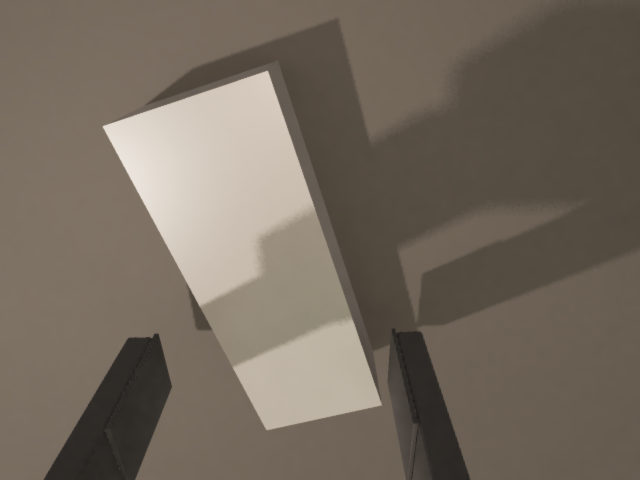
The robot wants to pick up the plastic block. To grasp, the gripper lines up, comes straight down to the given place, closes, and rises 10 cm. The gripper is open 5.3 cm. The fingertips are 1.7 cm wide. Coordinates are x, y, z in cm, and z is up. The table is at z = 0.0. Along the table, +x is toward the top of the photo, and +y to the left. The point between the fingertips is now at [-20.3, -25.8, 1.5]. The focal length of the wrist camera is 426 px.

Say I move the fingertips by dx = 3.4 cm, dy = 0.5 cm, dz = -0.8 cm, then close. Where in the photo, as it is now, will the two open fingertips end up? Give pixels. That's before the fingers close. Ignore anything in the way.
[128, 215] and [372, 209]

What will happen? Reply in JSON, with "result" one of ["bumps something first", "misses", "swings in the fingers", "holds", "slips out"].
{"result": "holds"}

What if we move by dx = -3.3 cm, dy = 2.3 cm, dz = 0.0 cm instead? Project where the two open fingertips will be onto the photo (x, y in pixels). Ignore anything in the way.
[103, 452] and [297, 448]

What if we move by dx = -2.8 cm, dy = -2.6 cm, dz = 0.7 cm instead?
[276, 466] and [486, 462]
